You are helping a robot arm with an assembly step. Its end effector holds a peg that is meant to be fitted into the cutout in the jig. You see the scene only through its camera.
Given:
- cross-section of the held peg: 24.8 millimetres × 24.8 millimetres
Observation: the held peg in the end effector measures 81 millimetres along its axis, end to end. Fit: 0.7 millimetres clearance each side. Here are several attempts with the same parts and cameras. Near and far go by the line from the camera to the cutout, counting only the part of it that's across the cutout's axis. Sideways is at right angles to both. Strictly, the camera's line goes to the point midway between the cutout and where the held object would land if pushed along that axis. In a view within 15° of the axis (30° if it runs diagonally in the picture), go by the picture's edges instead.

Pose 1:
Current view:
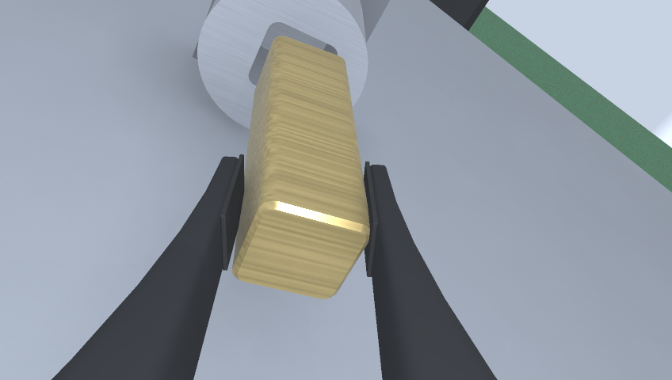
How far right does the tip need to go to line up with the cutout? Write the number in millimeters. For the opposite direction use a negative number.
-2.9

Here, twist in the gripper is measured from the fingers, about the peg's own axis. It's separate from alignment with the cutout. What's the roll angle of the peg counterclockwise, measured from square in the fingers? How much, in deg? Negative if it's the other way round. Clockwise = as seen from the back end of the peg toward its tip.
-19

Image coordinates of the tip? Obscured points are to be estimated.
(299, 77)

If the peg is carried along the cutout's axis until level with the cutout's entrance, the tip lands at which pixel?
(301, 56)

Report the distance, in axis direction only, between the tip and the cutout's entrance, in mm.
17.1 mm

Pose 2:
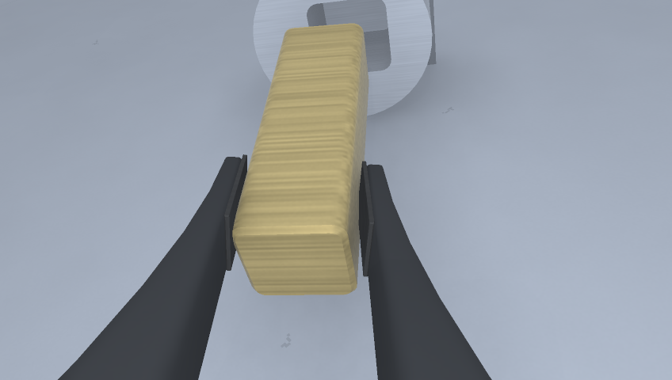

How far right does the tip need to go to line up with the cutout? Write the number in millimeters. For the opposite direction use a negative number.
5.7

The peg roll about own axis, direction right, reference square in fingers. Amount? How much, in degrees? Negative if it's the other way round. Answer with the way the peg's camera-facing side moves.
-11

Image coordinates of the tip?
(328, 58)

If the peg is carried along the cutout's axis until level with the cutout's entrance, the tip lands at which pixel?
(332, 40)

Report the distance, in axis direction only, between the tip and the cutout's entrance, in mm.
13.4 mm

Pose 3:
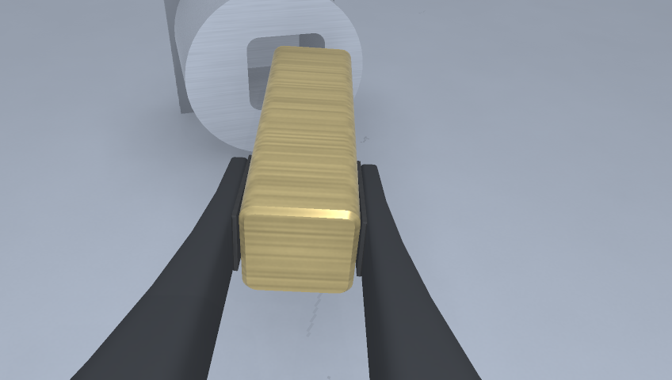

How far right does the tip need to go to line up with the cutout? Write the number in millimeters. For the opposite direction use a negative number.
-5.6

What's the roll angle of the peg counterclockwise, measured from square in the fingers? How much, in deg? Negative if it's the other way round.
0

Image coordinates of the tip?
(311, 81)

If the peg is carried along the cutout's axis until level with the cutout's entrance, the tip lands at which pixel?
(305, 71)

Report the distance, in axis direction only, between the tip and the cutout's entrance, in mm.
7.4 mm

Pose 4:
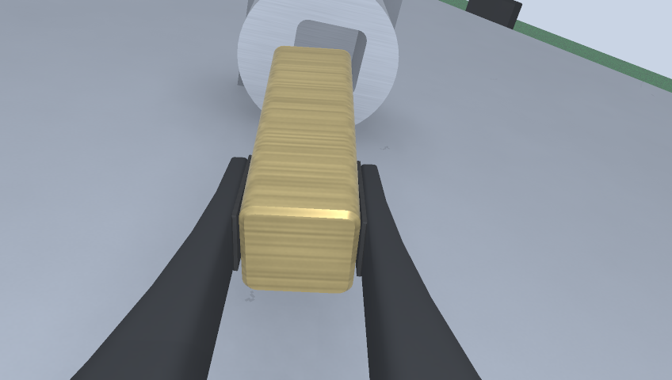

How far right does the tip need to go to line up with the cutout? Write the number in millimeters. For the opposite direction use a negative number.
5.3

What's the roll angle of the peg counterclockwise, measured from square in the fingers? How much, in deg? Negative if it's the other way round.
0

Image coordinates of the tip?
(311, 81)

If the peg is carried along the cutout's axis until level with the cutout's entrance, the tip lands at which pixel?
(313, 54)

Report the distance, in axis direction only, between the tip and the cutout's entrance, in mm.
28.0 mm

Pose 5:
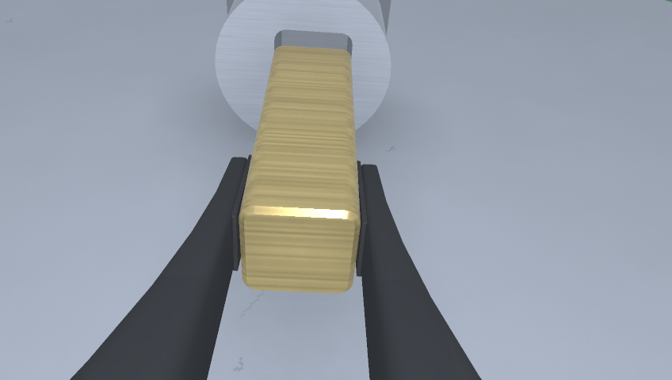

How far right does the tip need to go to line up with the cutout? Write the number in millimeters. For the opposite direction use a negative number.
0.0

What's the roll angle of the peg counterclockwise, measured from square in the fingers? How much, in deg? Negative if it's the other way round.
0

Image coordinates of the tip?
(311, 81)

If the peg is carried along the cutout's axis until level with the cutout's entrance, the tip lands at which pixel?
(312, 68)

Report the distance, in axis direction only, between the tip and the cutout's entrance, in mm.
10.2 mm

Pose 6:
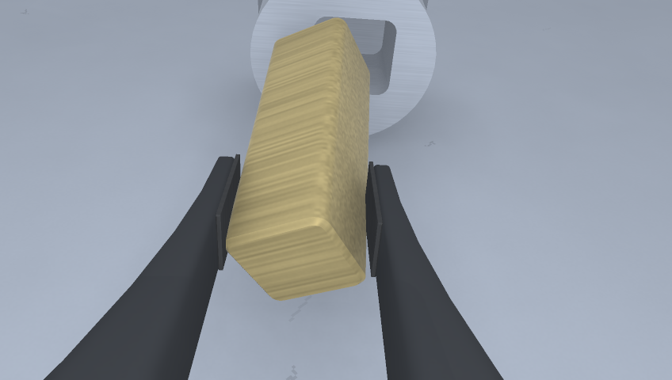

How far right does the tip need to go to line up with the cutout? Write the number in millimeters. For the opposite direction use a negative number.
9.7

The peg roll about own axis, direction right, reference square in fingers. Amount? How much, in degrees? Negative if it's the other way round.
-28

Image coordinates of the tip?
(322, 59)

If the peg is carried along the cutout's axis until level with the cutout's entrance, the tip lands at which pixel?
(323, 54)

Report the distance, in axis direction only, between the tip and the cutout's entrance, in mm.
3.6 mm

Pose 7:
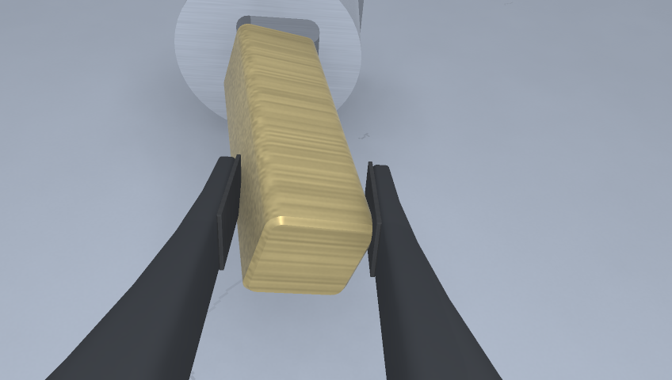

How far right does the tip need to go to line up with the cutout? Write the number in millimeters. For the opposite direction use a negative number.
2.6

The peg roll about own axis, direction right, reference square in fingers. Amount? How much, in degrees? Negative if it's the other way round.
16

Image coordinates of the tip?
(268, 63)

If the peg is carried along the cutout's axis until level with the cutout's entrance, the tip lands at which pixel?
(269, 55)

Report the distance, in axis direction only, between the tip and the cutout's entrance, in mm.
4.8 mm

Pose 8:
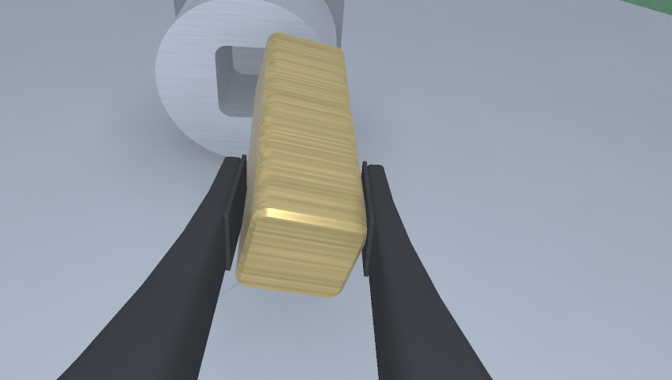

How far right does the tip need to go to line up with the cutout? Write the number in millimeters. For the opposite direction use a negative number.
-13.1

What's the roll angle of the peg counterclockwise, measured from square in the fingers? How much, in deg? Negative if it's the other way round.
-13

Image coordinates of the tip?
(298, 72)

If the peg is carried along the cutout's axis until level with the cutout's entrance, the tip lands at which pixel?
(299, 68)

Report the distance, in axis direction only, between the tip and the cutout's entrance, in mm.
2.6 mm
